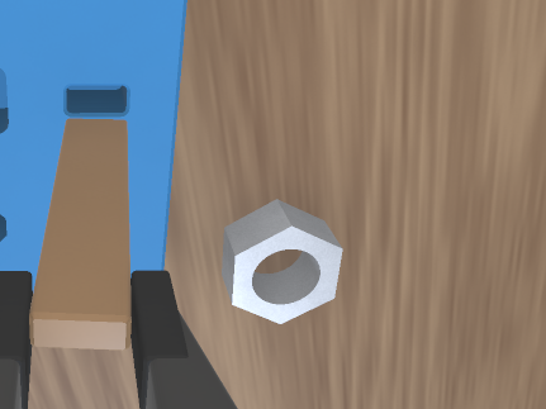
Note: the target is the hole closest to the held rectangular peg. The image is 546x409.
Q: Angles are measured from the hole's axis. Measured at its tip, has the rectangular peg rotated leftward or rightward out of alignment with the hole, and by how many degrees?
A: Rightward, 4°
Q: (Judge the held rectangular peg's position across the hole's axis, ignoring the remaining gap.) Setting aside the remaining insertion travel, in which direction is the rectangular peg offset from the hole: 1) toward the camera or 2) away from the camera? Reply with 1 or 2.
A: 2
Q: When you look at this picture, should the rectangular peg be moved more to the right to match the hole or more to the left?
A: right
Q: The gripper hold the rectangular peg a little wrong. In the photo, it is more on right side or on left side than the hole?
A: Left side
